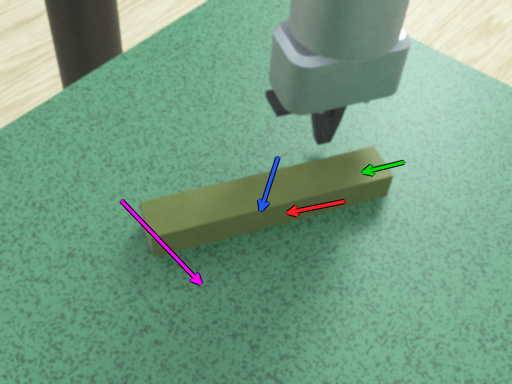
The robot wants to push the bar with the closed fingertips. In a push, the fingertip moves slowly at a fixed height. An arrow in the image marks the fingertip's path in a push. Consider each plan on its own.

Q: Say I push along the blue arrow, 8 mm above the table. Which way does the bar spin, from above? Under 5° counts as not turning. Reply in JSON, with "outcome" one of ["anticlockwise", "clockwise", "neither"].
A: {"outcome": "neither"}

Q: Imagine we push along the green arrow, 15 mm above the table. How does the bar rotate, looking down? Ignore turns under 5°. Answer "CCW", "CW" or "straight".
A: straight

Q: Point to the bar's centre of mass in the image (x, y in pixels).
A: (269, 198)

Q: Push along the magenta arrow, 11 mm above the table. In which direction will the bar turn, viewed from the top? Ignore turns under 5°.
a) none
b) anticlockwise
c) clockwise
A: b
